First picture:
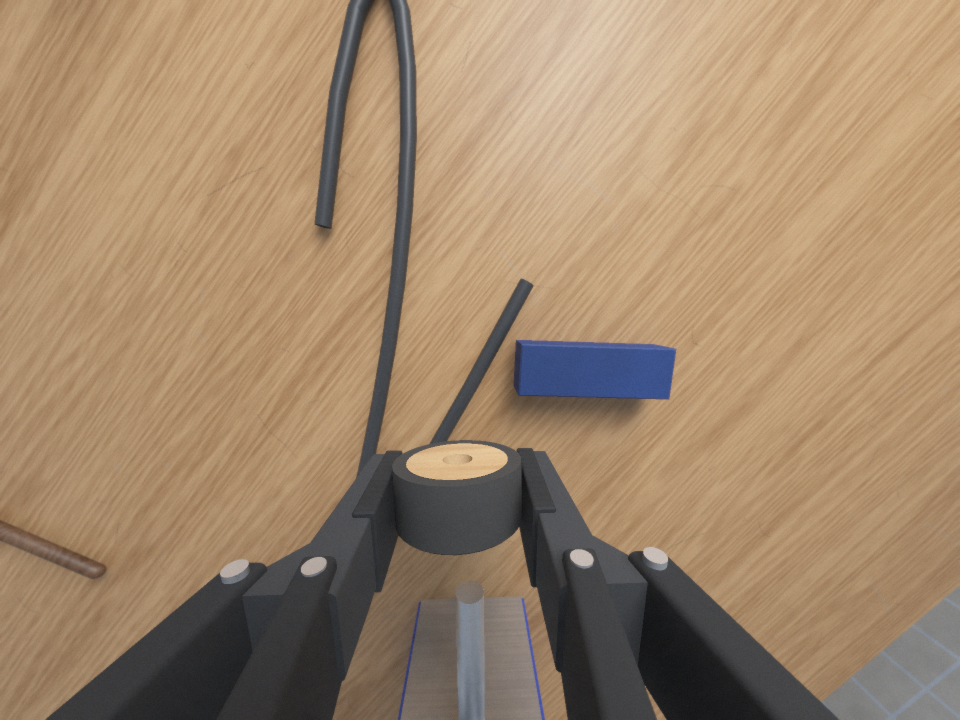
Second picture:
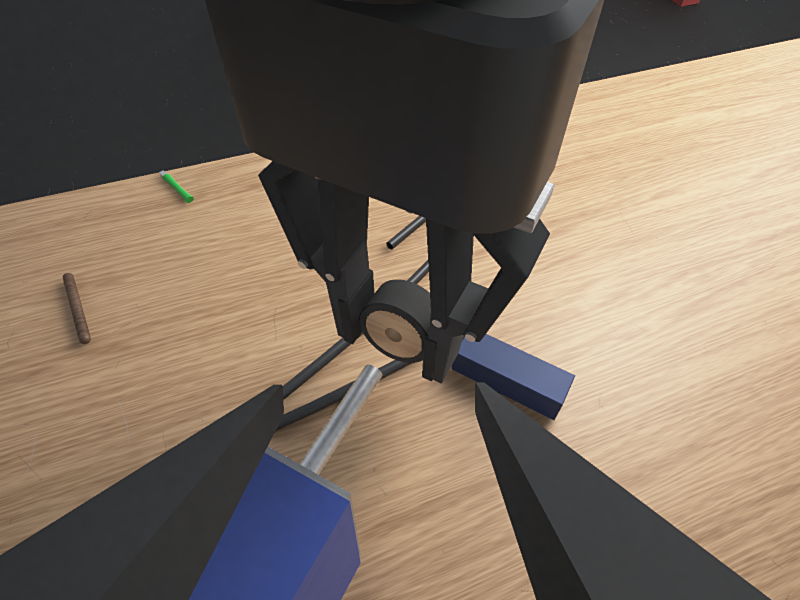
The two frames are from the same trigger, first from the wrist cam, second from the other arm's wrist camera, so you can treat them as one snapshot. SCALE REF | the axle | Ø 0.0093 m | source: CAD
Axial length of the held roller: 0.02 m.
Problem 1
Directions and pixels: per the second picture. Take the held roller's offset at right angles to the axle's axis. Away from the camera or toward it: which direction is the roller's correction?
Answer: Toward the camera.
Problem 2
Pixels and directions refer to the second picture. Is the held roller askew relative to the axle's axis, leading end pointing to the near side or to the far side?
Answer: Near side
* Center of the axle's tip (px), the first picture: x=469, y=591
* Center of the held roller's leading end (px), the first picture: x=459, y=517
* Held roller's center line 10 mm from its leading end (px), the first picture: x=458, y=487
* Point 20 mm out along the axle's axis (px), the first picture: x=468, y=537
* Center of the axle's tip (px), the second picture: x=373, y=371
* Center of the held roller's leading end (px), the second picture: x=393, y=335
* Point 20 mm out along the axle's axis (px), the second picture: x=394, y=340
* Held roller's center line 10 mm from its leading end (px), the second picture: x=402, y=321
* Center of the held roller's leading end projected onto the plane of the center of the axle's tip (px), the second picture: x=368, y=372
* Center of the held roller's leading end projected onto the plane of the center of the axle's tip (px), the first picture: x=461, y=583
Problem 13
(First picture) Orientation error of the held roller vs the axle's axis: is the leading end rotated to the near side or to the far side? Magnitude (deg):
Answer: 5° to the near side
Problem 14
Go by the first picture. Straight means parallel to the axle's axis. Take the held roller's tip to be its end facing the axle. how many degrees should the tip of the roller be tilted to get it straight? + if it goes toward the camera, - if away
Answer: -5°
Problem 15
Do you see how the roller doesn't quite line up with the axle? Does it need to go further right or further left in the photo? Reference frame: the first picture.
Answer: It needs to go further right.
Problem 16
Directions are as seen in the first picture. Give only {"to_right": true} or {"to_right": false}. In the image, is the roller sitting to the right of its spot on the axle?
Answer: {"to_right": false}
